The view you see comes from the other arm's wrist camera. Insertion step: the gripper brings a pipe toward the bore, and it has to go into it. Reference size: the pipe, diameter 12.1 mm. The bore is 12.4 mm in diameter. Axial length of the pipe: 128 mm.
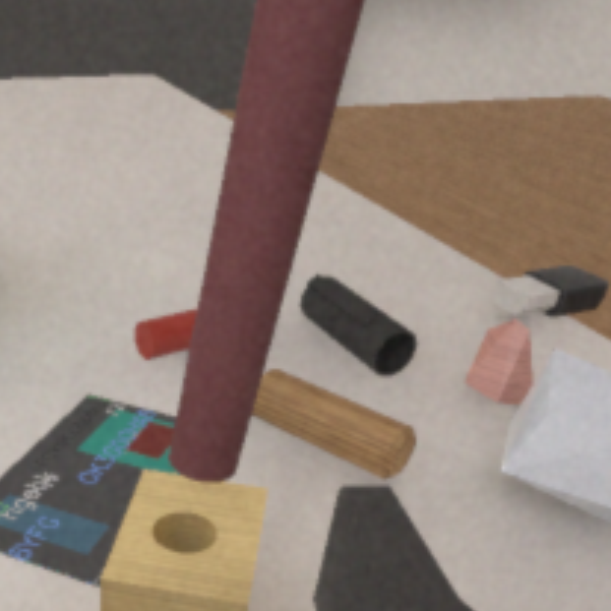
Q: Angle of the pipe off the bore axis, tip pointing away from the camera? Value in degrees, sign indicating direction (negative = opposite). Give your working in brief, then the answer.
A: If it were straight, the pipe would be seen about 56° from end-on
It's seen about 56° from end-on
Its back end leans 56 - 56 = 0°
=> 0
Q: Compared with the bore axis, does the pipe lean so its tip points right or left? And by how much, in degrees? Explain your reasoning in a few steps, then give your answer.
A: Tip at (202, 461)
50 mm back along its center line: (277, 142)
If it were straight, that would be at (235, 136)
The difference has a component of 42.4 px right
At about 7.85 px/mm, that's 42.4 / 7.85 = 5.4 mm
Its back end leans asin(5.4 / 50) = 6° that way, so its tip points left
=> left, 6 degrees
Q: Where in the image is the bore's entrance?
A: (184, 532)
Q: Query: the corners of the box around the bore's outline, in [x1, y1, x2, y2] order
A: [152, 512, 217, 553]
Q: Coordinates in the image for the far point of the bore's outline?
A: (186, 512)
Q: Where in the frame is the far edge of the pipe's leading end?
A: (204, 443)
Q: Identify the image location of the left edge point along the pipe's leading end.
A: (168, 456)
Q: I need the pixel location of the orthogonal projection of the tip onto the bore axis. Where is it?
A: (190, 460)
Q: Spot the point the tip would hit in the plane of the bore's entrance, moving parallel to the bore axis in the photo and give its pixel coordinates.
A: (195, 533)
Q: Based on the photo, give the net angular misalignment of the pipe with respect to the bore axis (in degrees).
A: 6 degrees
